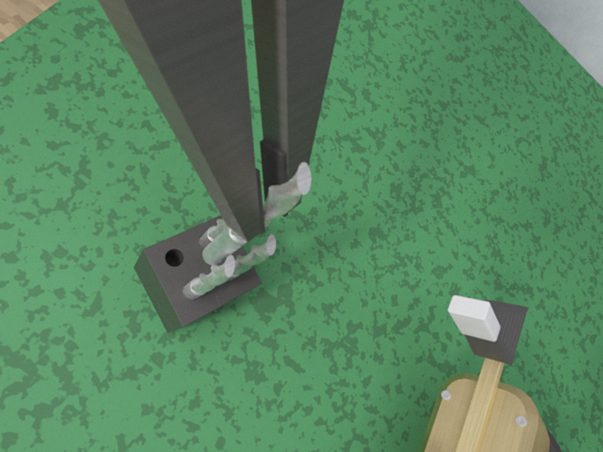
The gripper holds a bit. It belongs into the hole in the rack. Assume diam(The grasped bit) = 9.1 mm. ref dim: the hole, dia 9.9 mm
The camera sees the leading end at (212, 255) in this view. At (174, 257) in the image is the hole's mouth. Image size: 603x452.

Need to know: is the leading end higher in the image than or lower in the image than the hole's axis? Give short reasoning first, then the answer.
Leading end at (212, 255), hole at (174, 257)
Gap along the axis ≈ 49.9 mm
Pushed straight in, it lands at (189, 274)
Its miss has a component of 15.0 px toward the bottom of the picture
Scale that way ≈ 1.83 px/mm
Offset = 15.0 / 1.83 = 8.2 mm
Answer: lower
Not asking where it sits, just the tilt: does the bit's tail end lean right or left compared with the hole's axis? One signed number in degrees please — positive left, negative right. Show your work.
Leading end at (212, 255)
50 mm back along its center line: (246, 226)
If it were straight, that would be at (246, 226)
The difference has a component of 0.0 px left
At about 2.75 px/mm, that's 0.0 / 2.75 = 0.0 mm
Its tail end leans asin(0.0 / 50) = 0° that way
Answer: 0
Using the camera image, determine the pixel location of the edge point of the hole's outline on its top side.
(175, 248)
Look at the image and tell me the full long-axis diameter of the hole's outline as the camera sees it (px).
19 px
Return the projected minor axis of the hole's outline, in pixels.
18 px
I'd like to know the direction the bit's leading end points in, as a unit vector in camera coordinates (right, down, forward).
[-0.41, 0.26, 0.87]
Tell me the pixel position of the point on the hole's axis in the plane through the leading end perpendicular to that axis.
(193, 235)
